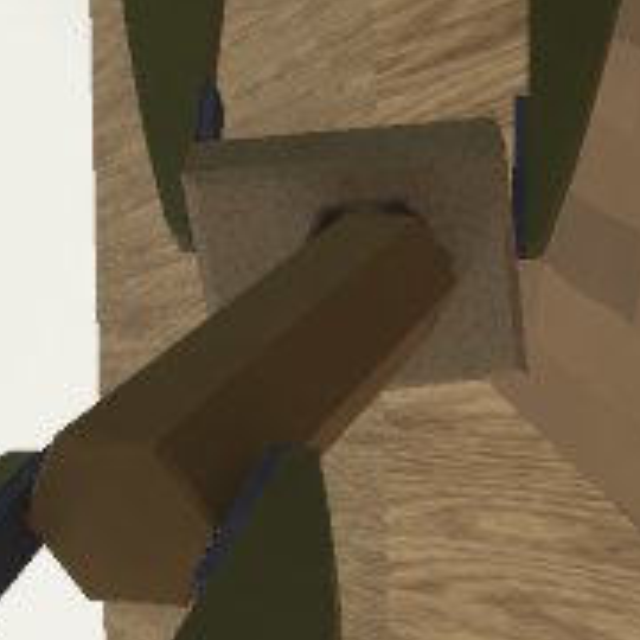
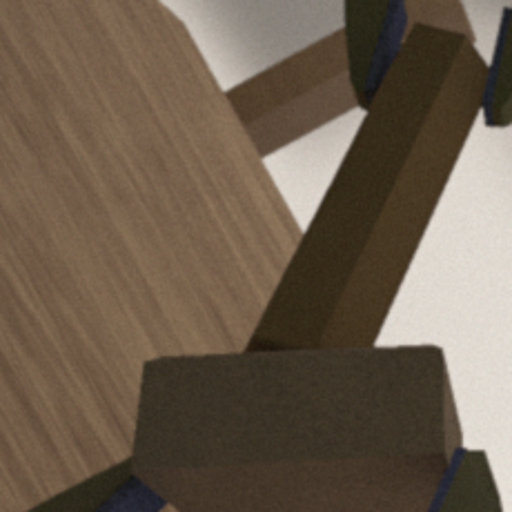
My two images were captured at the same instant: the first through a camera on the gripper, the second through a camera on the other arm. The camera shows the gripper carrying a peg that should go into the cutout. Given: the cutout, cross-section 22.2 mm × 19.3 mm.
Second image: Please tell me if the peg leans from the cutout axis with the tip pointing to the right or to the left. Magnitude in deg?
Left, 20 degrees

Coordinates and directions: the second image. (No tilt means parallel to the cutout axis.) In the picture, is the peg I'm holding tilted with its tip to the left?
Yes

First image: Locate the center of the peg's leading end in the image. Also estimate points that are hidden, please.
[389, 275]

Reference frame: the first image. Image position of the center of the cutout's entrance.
[372, 267]

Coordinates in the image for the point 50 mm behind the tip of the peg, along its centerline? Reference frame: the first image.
[239, 413]

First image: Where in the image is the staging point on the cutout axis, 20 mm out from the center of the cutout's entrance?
[373, 313]

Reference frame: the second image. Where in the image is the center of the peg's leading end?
[298, 370]

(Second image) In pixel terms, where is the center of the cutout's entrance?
[311, 389]

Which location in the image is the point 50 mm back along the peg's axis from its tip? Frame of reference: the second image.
[400, 159]

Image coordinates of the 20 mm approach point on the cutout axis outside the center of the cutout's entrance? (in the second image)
[315, 292]

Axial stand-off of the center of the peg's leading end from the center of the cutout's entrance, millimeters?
3.8 mm

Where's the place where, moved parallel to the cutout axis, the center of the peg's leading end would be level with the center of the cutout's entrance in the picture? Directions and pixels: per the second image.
[297, 390]

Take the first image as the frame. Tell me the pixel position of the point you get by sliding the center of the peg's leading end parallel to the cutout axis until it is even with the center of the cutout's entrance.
[388, 267]
